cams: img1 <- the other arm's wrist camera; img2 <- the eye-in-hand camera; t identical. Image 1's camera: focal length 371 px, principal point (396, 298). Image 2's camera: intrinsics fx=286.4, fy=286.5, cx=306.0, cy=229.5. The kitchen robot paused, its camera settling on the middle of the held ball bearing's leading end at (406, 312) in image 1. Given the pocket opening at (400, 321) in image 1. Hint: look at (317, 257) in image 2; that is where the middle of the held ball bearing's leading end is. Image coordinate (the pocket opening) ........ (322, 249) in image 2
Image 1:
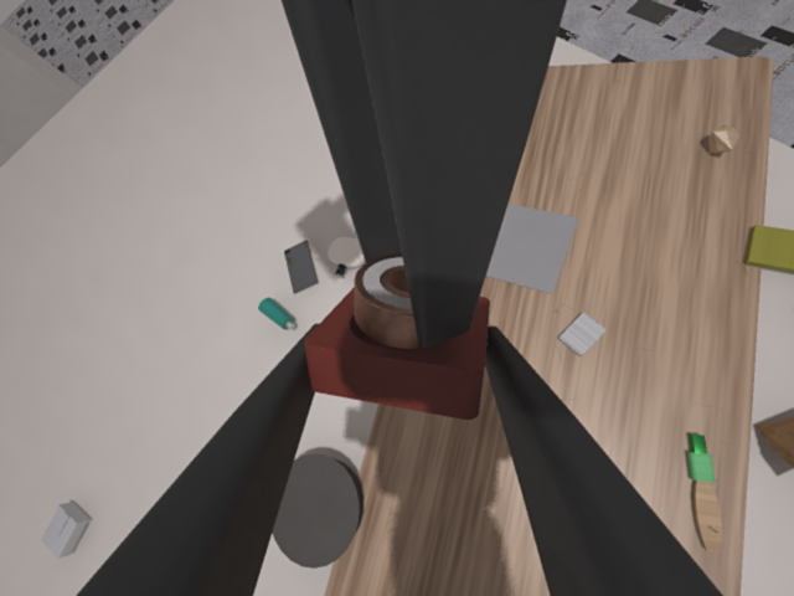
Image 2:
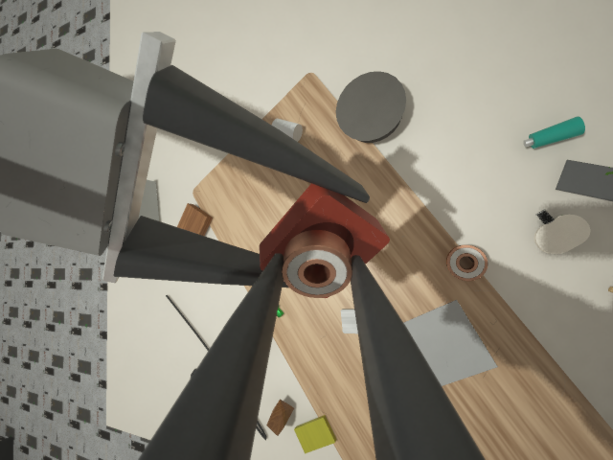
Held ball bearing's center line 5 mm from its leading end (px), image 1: (407, 299)
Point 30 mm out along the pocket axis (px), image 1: (401, 226)
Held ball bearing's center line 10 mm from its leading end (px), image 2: (316, 271)
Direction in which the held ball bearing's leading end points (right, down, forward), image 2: [0.04, -0.56, 0.82]
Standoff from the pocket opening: 4.9 mm
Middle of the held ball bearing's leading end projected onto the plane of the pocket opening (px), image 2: (315, 250)
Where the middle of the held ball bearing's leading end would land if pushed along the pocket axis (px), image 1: (406, 327)

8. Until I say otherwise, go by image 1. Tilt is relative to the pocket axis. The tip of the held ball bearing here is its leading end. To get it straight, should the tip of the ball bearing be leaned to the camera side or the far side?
Lean it 11° to the camera side.

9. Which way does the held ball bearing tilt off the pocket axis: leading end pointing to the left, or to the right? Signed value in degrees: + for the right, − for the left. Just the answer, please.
-4

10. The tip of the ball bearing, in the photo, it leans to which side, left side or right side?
left

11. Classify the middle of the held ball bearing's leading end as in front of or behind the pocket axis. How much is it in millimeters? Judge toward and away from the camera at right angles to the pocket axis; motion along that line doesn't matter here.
3.2 mm in front

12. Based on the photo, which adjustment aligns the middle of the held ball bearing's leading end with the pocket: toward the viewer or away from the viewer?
Away
